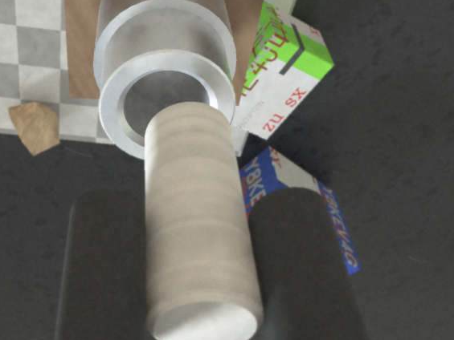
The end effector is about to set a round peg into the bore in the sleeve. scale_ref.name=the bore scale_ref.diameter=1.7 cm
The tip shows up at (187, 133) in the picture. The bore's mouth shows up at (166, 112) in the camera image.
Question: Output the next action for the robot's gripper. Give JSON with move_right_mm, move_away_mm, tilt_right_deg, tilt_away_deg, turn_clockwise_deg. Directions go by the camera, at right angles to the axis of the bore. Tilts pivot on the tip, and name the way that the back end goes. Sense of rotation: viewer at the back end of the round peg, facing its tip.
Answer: {"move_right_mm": -3.6, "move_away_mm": 0.3, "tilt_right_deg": 0, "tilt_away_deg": -1, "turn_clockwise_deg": 0}
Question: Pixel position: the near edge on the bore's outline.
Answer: (163, 74)
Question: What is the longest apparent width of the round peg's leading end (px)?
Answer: 74 px
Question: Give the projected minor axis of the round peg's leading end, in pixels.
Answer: 57 px
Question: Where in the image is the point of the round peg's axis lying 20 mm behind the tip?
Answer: (194, 214)
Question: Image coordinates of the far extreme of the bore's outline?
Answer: (169, 145)
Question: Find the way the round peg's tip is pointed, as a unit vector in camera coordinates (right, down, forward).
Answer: [0.01, -0.75, 0.66]
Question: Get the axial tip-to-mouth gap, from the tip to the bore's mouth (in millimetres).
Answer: 7 mm
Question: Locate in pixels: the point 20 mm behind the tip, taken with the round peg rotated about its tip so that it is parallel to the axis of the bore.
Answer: (195, 213)
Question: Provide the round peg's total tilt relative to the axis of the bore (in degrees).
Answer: 1°
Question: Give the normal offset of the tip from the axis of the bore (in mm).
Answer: 4 mm
